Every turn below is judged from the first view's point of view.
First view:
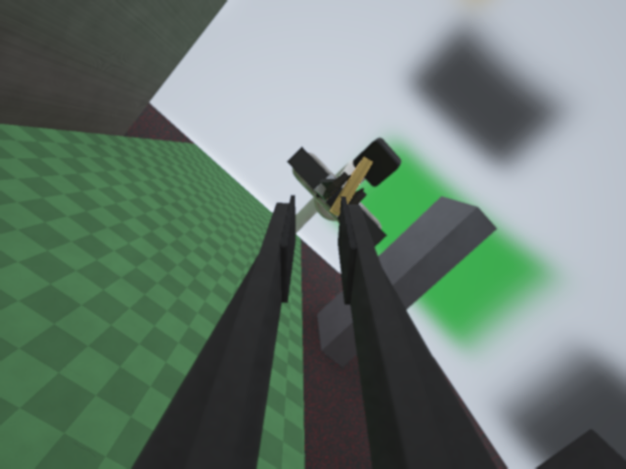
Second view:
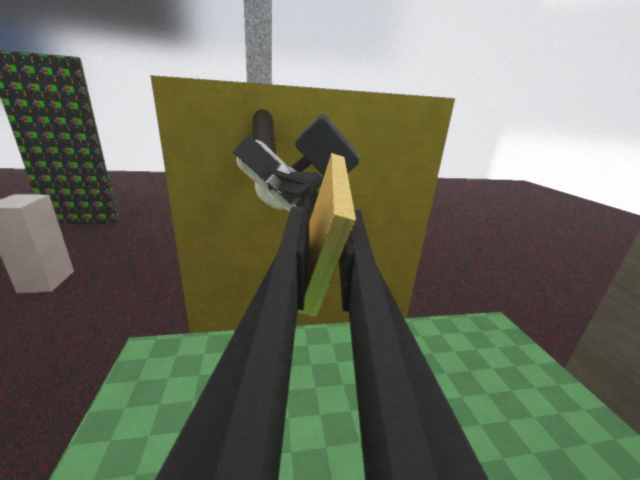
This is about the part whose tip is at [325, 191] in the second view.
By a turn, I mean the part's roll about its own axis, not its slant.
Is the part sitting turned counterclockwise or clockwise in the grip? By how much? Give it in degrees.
counterclockwise, 15 degrees
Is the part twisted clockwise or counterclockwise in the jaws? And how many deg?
counterclockwise, 15 degrees
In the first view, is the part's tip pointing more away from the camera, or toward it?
toward
